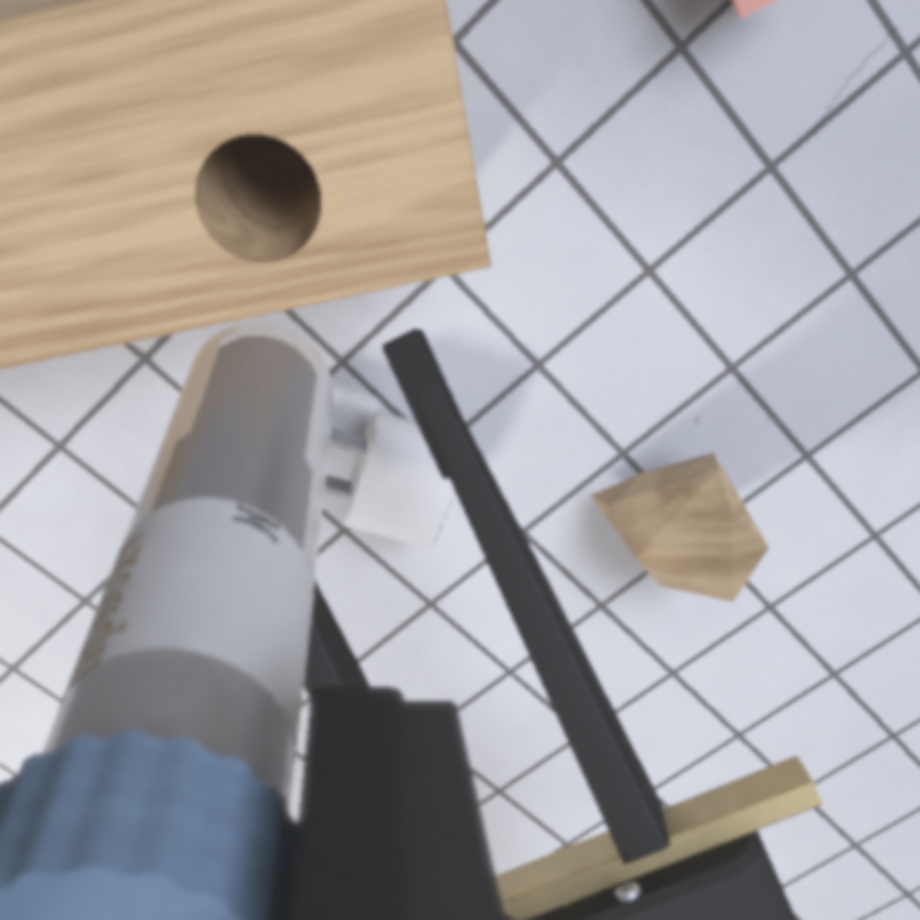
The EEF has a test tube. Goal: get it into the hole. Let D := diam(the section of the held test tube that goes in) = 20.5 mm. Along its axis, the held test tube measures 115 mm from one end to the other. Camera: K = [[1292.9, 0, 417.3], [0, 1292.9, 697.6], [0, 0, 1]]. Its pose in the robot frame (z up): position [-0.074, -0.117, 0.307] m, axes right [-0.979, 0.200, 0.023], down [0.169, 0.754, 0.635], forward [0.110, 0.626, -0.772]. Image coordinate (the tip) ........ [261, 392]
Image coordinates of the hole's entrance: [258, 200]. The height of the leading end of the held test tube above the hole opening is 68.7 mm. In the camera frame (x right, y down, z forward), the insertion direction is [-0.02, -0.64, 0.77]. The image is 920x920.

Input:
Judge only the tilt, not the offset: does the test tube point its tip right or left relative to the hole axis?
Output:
right

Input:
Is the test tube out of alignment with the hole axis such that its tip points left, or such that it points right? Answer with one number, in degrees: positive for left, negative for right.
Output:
-2

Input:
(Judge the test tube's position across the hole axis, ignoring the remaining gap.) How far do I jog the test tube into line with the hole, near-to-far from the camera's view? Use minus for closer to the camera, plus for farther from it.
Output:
-2.4 mm

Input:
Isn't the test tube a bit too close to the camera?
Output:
No

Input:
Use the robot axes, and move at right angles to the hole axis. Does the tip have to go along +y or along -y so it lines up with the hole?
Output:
-y

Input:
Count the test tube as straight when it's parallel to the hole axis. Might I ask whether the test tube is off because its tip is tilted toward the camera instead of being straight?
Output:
No

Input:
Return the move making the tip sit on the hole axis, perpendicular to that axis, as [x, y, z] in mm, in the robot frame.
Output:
[4.2, -4.7, 0.0]

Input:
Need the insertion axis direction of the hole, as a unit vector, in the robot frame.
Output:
[0.00, 0.00, -1.00]
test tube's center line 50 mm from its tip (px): [221, 557]
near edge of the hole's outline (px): [270, 135]
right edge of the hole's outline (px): [320, 215]
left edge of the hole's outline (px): [195, 184]
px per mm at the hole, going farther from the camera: 5.6
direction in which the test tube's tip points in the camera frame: [-0.01, -0.55, 0.83]
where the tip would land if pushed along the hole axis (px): [288, 221]
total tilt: 6°
